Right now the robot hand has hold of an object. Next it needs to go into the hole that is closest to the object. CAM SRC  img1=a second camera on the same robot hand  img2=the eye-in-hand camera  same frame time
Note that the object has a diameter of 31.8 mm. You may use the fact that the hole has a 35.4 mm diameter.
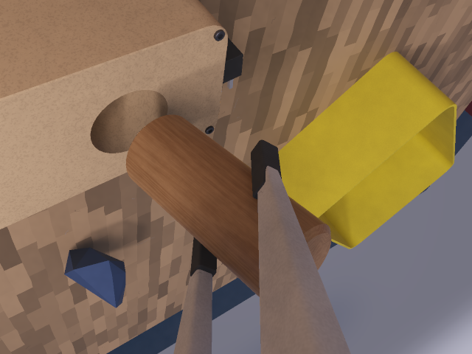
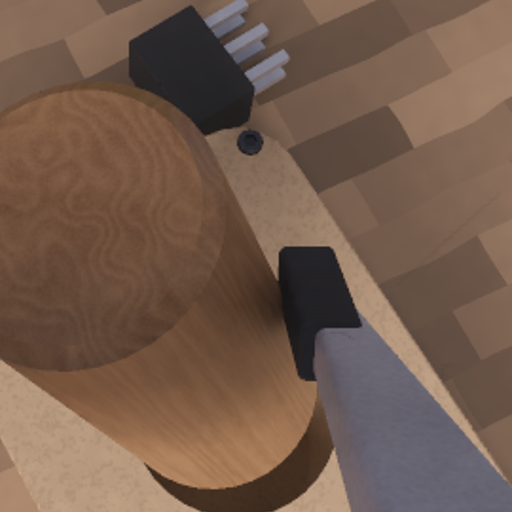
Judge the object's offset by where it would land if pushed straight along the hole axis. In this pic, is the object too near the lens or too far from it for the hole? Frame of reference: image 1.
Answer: Too near
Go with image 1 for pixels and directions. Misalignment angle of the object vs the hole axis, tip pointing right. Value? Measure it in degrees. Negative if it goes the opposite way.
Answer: -12
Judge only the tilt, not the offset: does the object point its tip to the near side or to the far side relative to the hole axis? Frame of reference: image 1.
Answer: Far side
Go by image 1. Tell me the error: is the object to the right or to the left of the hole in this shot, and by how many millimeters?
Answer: To the right, 3 millimeters
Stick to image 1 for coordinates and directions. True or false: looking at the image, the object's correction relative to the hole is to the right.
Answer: False
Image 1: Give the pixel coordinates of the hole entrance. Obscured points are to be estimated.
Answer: [130, 123]
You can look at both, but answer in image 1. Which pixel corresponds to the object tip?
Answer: [157, 148]
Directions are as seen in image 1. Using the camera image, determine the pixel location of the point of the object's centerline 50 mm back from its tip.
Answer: [243, 219]
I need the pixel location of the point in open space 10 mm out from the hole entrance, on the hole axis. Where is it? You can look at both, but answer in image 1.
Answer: [142, 139]
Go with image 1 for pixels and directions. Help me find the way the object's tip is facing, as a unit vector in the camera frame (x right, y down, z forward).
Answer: [-0.68, -0.53, 0.50]
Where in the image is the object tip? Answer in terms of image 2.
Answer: [216, 387]
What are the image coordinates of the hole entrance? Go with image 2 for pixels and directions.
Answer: [234, 411]
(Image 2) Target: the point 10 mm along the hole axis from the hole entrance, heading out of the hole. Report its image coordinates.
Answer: [238, 399]
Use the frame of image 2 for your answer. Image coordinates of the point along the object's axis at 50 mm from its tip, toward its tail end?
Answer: [136, 292]
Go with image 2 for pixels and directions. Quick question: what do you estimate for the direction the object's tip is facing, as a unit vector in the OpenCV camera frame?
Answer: [0.24, 0.37, 0.90]
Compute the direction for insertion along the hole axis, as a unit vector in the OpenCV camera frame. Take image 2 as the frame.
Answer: [0.00, 0.36, 0.93]
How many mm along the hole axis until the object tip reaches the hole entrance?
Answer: 19 mm
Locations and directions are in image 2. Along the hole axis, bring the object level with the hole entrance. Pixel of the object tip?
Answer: [210, 411]
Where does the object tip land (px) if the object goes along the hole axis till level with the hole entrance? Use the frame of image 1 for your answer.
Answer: [134, 115]
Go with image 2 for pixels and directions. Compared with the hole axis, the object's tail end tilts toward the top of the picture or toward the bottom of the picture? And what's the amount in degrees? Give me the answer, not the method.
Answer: Up, 1°
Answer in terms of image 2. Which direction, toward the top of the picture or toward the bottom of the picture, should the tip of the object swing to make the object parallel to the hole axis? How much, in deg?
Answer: Up, 1°
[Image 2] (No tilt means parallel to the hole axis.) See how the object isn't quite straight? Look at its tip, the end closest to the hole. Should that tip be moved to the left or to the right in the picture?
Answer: Left
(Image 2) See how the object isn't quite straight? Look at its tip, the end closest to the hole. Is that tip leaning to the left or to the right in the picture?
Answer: Right
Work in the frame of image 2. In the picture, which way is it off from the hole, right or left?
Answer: left
